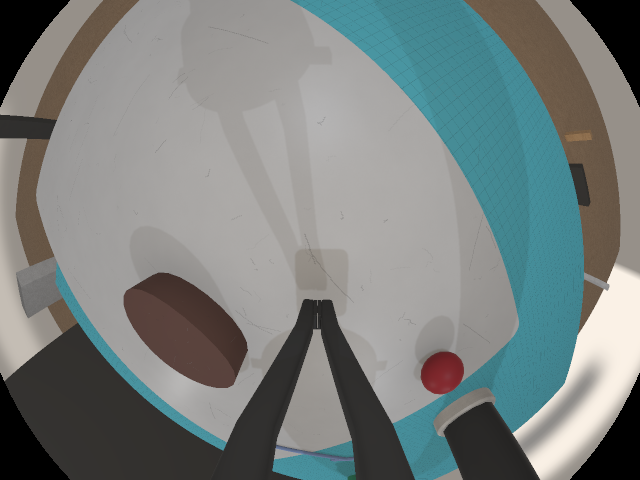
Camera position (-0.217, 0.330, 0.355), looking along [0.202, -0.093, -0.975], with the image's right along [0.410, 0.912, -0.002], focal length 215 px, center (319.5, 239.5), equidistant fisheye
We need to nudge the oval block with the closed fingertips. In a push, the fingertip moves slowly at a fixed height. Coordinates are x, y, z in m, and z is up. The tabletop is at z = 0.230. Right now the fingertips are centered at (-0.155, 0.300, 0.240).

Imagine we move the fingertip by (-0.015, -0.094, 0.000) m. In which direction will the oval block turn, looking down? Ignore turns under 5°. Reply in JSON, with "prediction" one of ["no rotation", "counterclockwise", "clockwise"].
{"prediction": "no rotation"}
